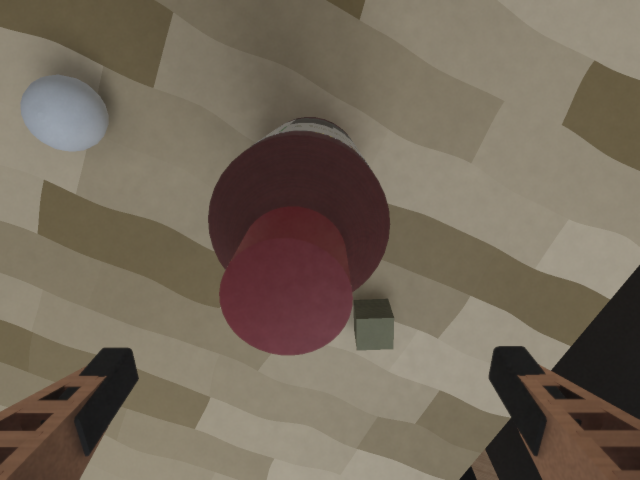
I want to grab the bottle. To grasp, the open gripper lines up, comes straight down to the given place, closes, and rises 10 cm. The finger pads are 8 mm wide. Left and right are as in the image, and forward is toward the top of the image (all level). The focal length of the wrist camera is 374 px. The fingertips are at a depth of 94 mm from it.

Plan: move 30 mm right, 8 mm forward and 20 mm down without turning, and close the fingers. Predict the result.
A finger hits the bottle on the way in.
